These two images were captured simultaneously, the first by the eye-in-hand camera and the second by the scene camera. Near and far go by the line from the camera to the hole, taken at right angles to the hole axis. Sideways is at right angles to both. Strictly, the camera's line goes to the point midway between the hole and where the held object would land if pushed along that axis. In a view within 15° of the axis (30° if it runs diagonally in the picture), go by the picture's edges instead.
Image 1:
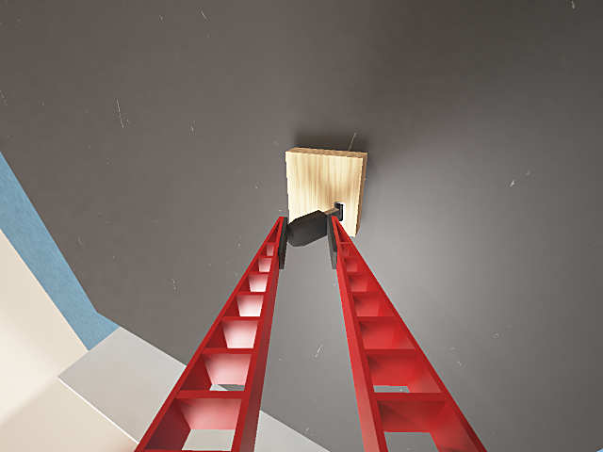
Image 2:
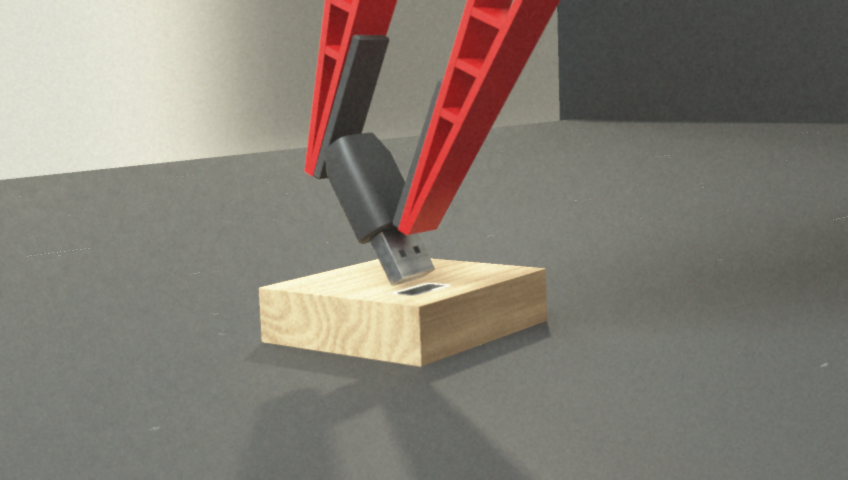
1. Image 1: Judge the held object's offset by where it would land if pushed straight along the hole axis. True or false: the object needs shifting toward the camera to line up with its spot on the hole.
True

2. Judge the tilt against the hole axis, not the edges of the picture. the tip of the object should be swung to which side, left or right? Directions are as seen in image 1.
left

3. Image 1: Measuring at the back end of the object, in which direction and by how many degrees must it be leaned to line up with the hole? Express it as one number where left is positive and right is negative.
-25.2°

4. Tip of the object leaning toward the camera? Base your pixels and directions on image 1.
Yes

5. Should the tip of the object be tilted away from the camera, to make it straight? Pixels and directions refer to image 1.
Yes
